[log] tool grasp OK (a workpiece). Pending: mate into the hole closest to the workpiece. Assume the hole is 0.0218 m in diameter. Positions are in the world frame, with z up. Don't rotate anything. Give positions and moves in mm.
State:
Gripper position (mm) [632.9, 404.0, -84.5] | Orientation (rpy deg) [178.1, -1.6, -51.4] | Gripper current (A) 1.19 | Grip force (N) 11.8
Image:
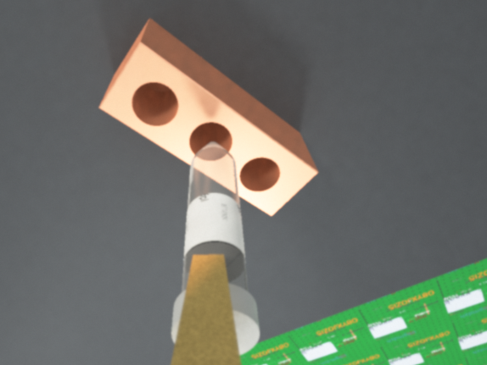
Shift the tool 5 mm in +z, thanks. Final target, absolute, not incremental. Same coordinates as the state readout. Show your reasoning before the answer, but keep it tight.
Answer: Now at [632.9, 404.0, -84.5]
Move by [0.0, 0.0, 5.0]
x: 632.9 + 0.0 = 632.9
y: 404.0 + 0.0 = 404.0
z: -84.5 + 5.0 = -79.5
Answer: [632.9, 404.0, -79.5]

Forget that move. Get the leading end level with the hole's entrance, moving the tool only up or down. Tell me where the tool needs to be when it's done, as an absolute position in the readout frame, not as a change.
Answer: [632.9, 404.0, -96.0]
